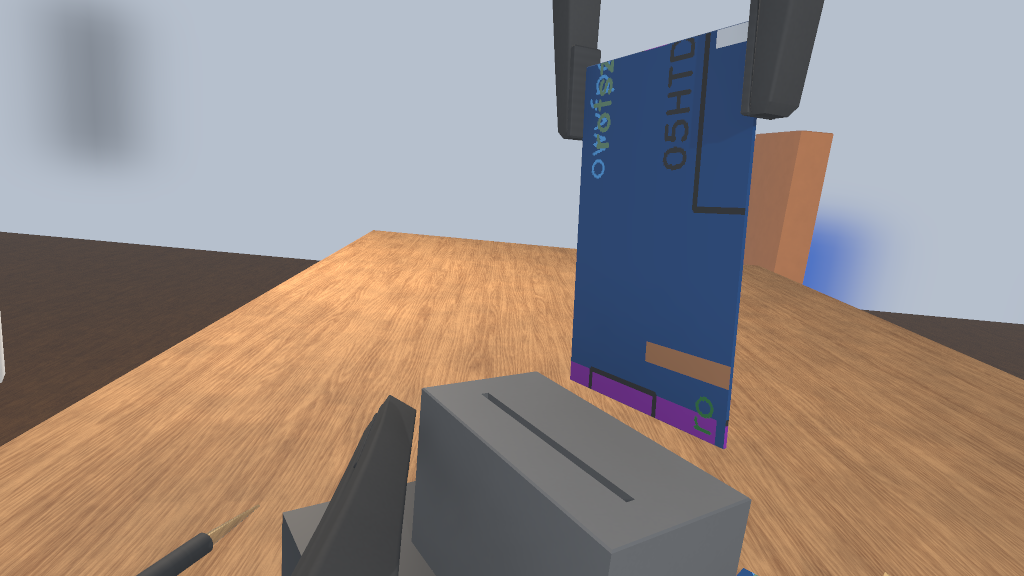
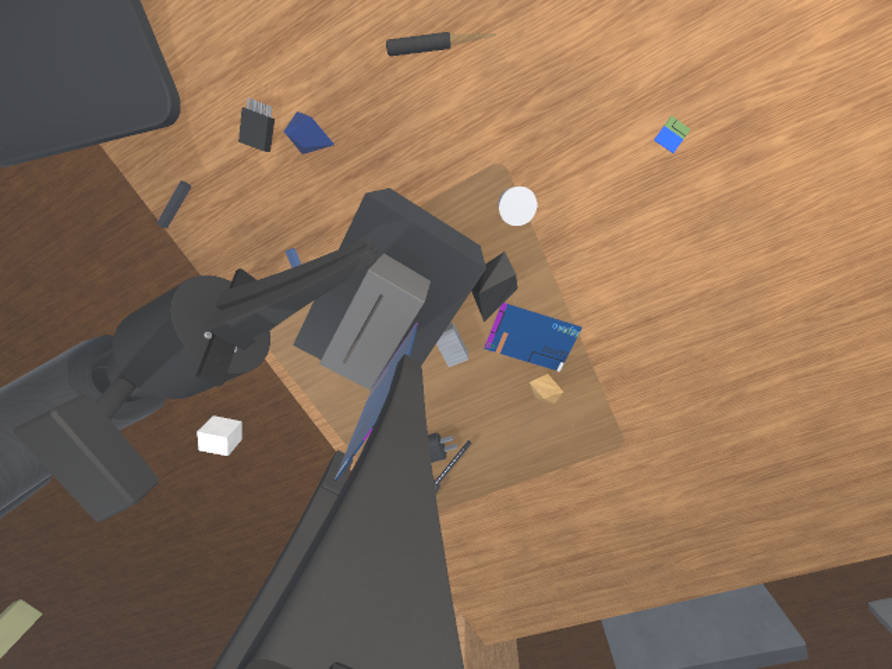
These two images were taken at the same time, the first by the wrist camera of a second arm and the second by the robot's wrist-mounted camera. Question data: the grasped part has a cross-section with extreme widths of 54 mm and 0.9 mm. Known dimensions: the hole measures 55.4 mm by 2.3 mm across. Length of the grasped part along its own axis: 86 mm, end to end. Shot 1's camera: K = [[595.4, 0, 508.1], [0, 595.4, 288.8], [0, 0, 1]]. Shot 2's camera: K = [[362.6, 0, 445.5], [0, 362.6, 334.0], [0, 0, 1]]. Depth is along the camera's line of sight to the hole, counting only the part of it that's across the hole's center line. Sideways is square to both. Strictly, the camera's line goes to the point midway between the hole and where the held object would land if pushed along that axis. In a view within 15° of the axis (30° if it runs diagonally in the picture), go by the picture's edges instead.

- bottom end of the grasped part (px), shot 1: [636, 409]
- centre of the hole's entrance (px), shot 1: [545, 438]
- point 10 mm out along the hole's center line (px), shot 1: [550, 397]
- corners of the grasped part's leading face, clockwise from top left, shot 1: [572, 381], [575, 380], [720, 446], [717, 447]
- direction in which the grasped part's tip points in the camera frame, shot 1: [-0.04, 0.99, 0.14]
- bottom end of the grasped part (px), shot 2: [394, 356]
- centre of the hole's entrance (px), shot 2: [362, 330]
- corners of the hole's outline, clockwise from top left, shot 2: [380, 294], [383, 295], [345, 363], [342, 362]
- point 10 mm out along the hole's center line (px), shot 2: [358, 337]
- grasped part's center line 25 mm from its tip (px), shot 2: [388, 373]
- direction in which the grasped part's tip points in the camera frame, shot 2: [0.00, -0.33, 0.94]
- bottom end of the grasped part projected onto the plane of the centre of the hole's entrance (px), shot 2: [395, 353]
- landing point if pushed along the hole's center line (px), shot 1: [633, 425]
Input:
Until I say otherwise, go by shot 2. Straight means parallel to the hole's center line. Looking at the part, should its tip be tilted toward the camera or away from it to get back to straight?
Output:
toward
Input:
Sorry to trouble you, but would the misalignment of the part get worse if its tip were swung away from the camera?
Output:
Yes
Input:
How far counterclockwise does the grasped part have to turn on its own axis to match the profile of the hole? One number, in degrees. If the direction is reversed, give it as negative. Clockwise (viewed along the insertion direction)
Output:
3
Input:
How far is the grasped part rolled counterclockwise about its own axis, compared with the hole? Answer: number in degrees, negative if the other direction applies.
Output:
-3
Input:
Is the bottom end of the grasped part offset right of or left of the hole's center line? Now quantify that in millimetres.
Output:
25 mm right
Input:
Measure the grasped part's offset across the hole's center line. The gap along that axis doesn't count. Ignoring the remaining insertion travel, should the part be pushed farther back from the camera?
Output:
No.
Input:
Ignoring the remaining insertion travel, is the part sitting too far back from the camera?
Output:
Yes.
